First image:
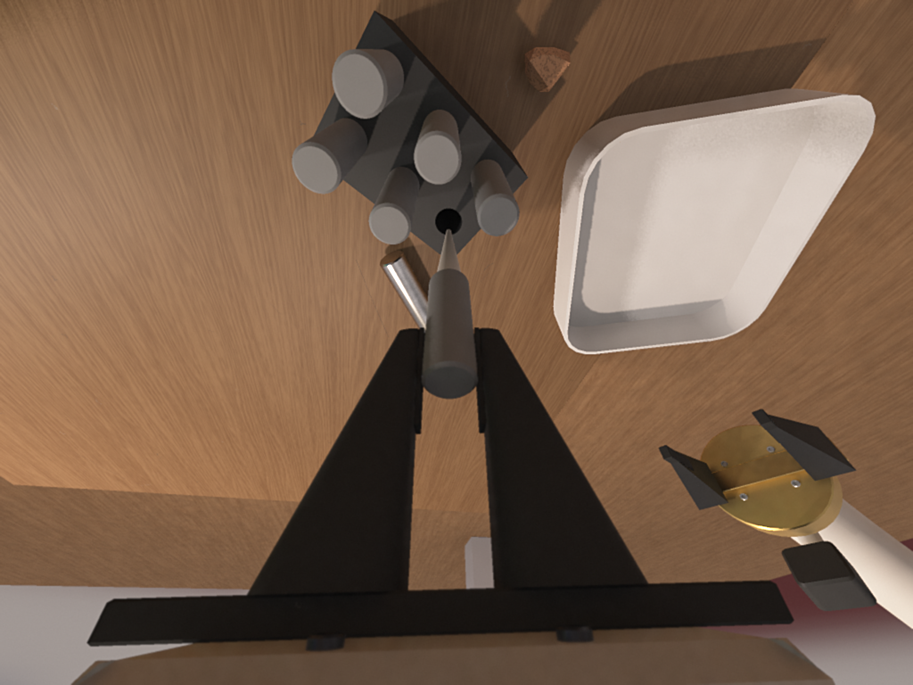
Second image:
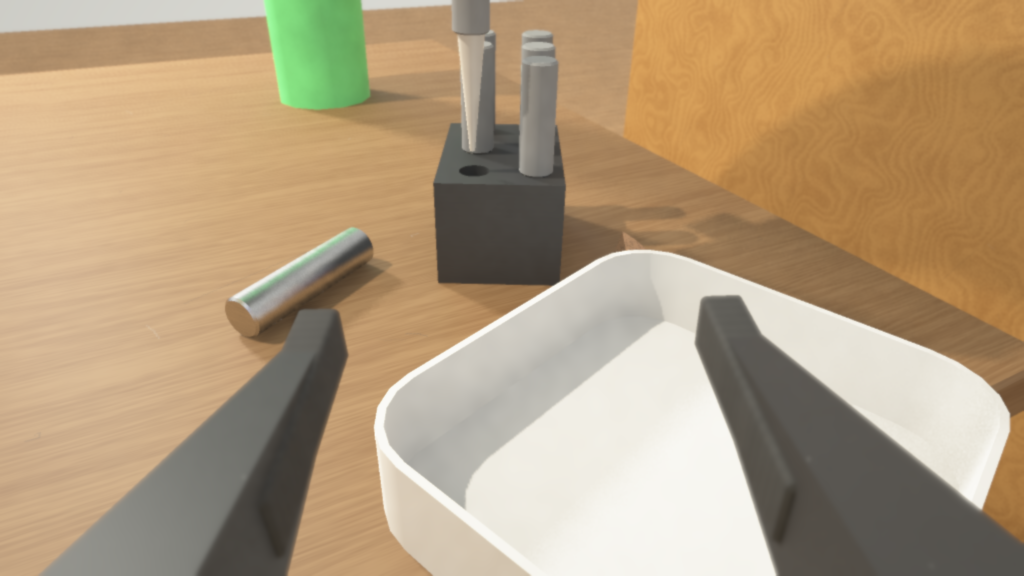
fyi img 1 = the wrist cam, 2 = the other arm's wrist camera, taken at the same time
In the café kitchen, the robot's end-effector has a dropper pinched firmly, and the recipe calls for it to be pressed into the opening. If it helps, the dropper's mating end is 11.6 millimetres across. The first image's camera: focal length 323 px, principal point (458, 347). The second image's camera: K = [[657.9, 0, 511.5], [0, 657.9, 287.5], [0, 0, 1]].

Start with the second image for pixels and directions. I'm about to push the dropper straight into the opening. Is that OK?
Yes. It's lined up and straight, so push it straight in.
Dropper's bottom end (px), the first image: (448, 231)
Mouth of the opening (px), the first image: (448, 222)
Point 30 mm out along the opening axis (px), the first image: (448, 247)
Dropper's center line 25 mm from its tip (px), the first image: (448, 254)
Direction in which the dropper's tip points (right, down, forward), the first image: [-0.03, -0.68, 0.74]
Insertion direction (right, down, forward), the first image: [-0.03, -0.68, 0.74]
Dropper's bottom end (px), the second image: (472, 150)
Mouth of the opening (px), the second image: (474, 170)
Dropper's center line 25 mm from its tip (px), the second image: (471, 95)
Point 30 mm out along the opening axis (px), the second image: (473, 107)
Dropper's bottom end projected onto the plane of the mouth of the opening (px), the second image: (472, 171)
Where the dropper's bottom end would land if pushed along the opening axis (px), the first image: (448, 223)
